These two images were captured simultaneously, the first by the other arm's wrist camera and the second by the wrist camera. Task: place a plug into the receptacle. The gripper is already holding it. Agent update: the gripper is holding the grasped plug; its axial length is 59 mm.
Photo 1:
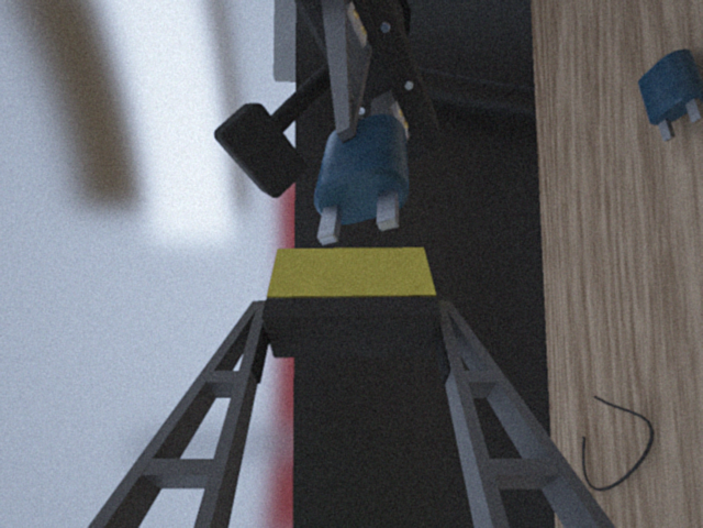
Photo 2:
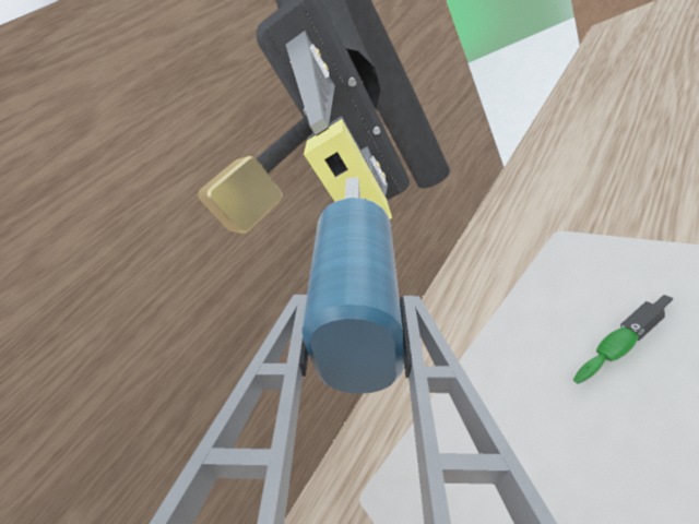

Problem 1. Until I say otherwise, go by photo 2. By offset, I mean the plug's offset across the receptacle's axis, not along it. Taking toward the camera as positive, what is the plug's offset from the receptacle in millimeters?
-1.8 mm
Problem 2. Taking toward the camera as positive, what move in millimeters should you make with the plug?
1.8 mm
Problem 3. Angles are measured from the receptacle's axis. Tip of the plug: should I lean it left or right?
Left.
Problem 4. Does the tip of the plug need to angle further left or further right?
Further left
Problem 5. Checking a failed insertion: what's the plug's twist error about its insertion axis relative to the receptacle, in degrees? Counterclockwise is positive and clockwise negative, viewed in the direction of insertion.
-22.7°
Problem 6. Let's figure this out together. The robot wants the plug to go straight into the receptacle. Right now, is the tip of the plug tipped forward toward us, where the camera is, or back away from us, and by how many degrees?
Forward toward us, 7.7 degrees.
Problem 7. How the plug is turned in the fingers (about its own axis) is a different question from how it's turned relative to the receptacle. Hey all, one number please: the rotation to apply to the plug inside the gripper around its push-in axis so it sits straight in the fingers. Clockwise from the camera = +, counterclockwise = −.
6.6°
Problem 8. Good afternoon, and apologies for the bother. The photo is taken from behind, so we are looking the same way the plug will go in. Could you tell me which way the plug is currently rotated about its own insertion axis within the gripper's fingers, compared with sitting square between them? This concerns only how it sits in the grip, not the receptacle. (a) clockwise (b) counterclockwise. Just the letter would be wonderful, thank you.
b
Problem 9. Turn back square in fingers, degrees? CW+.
+6.6°
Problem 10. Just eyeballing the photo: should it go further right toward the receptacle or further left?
It should go further left.
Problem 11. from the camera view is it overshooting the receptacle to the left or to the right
to the right
